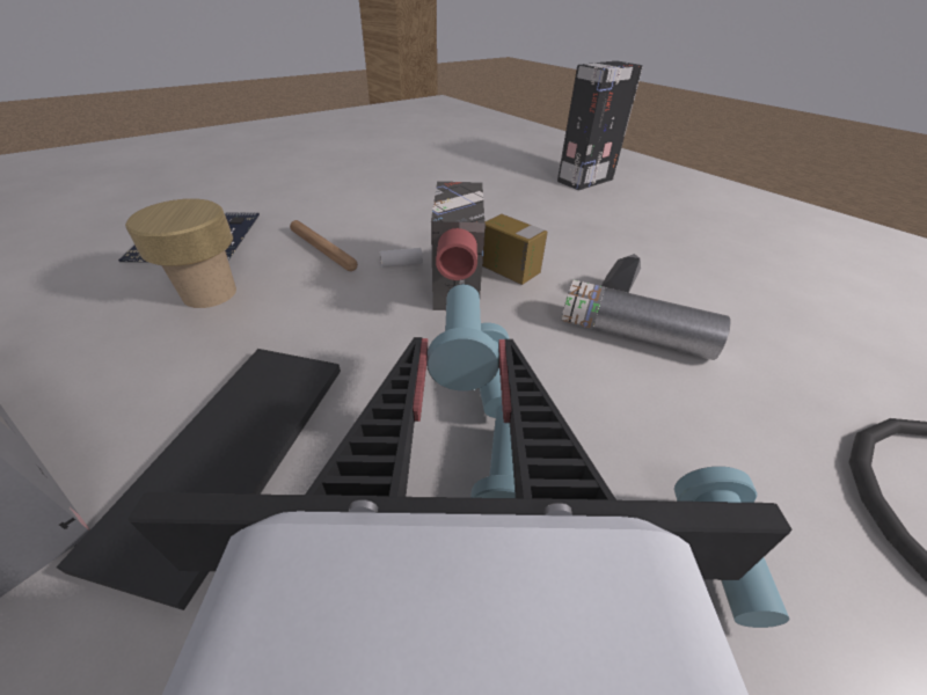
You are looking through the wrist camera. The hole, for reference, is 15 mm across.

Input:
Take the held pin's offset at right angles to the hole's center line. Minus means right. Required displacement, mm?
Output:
3 mm
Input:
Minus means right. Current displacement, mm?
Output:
-3 mm
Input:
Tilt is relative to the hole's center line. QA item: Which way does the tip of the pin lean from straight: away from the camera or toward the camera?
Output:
The tip leans 2° away from the camera.
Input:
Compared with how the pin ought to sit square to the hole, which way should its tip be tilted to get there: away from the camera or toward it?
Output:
Toward it
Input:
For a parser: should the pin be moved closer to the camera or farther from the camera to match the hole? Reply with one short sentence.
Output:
It should be moved farther from the camera.
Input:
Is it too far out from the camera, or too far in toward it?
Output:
Too far in toward the camera, 4 mm.
